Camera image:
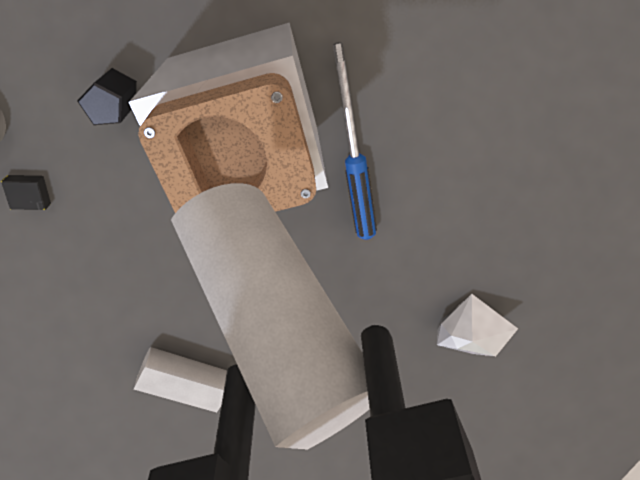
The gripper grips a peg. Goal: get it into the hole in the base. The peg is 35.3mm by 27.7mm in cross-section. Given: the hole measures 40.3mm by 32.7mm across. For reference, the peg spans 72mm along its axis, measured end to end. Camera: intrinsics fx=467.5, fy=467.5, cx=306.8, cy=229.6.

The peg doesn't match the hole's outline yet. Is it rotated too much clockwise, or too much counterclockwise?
It's rotated too much counterclockwise.
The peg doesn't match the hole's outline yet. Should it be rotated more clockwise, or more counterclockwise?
It should be rotated more clockwise.
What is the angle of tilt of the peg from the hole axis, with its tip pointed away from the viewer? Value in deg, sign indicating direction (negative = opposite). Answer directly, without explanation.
-14
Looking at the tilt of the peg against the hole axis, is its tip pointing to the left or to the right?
Left
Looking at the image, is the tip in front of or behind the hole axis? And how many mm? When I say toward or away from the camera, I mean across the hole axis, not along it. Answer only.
In front, 3.7 mm
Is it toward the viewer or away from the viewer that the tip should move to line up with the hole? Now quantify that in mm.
Away, 3.7 mm
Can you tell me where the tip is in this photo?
[218, 222]
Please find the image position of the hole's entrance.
[219, 163]
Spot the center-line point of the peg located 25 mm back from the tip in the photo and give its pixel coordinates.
[250, 282]
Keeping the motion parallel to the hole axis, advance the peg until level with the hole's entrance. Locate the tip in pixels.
[232, 158]
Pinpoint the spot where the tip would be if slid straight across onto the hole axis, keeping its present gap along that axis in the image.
[202, 228]
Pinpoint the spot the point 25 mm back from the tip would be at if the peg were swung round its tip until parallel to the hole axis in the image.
[209, 269]
